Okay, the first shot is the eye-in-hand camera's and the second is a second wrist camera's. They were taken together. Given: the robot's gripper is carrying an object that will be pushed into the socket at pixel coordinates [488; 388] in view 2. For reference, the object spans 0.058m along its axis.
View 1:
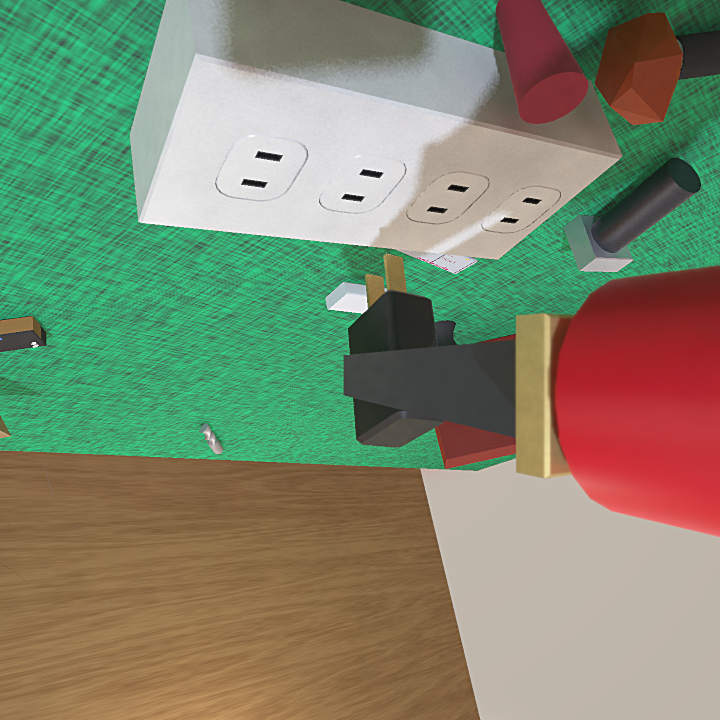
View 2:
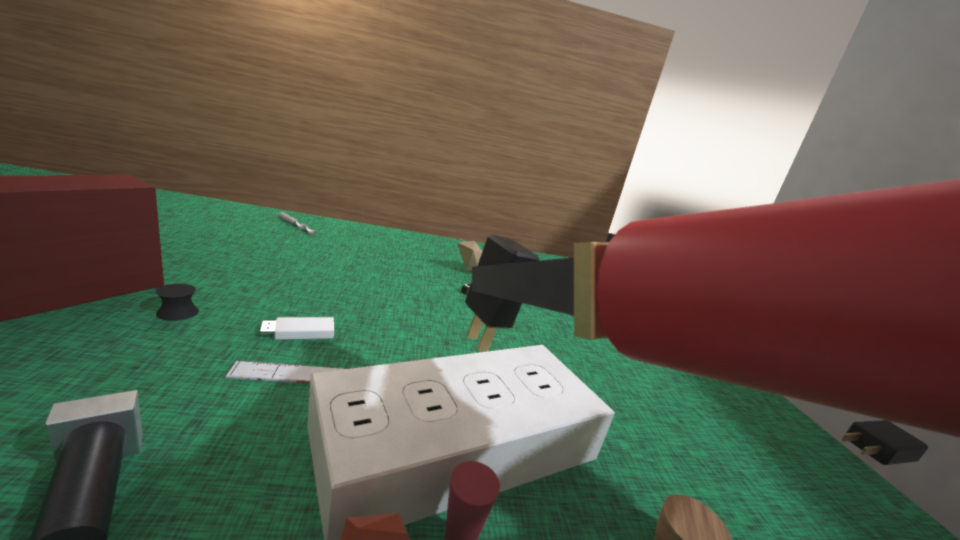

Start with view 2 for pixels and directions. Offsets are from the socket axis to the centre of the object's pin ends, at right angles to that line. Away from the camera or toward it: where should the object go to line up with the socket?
Toward it
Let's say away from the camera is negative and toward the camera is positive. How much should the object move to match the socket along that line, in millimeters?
+3.1 mm
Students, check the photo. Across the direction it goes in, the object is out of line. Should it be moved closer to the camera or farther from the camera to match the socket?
Closer
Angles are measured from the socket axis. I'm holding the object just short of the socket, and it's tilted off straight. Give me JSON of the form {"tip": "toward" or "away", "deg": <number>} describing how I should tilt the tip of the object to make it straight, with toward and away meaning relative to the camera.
{"tip": "away", "deg": 5}
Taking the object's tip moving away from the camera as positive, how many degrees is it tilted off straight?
-5°
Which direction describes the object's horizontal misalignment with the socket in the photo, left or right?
Left
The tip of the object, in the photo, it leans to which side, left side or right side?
left
